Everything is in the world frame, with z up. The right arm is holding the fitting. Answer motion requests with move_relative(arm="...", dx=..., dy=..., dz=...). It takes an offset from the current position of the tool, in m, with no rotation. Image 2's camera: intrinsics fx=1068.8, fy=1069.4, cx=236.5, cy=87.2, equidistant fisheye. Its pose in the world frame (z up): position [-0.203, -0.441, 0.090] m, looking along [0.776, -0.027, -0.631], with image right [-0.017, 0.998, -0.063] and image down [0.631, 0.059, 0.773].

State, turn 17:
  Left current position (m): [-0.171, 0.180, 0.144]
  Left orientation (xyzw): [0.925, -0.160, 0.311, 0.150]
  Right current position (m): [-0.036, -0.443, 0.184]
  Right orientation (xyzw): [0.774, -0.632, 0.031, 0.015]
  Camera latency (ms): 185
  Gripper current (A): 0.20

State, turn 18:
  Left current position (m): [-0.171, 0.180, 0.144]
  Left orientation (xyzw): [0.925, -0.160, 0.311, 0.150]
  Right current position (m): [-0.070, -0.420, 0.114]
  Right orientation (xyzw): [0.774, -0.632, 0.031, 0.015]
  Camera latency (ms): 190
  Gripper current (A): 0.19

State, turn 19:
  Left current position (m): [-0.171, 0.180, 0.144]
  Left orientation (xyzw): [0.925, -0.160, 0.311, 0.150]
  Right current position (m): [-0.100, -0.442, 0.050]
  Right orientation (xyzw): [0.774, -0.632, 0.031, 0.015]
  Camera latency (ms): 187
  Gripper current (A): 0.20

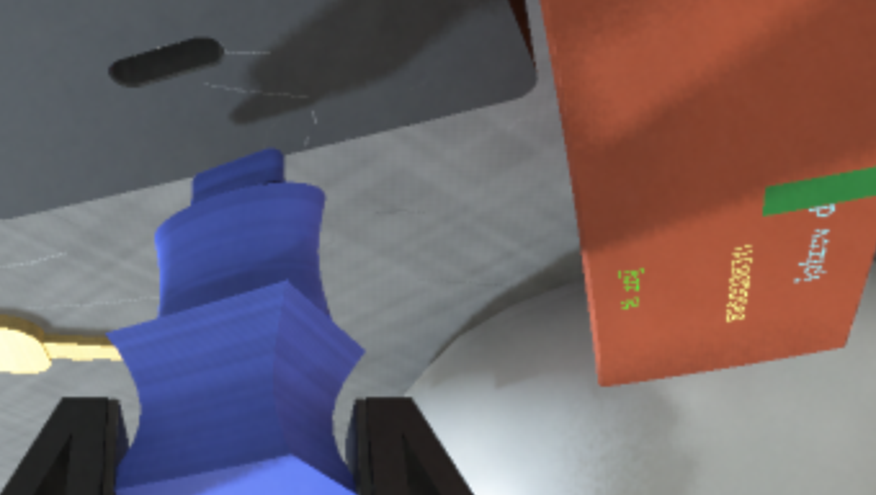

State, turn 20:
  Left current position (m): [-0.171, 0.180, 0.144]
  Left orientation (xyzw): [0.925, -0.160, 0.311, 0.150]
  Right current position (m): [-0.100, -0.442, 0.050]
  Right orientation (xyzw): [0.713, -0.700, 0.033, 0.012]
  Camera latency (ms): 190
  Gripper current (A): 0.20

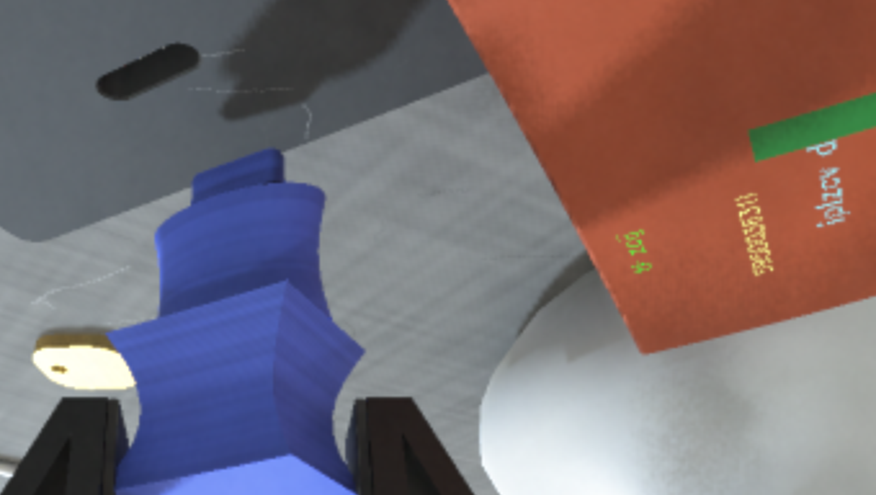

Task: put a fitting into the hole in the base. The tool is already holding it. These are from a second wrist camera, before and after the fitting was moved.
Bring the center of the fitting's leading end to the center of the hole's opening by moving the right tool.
move_relative(arm="right", dx=-0.011, dy=-0.011, dz=-0.005)
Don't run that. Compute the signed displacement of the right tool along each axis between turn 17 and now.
[-0.064, 0.001, -0.134]
